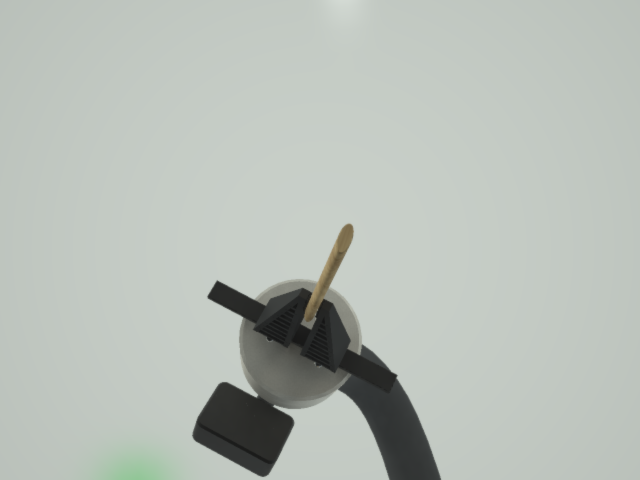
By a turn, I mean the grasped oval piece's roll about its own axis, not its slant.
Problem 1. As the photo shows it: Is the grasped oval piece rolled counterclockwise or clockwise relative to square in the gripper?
counterclockwise
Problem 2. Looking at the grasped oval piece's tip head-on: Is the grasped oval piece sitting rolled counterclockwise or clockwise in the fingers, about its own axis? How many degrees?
8° counterclockwise
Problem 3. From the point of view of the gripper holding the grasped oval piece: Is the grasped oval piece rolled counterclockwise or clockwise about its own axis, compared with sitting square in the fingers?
clockwise
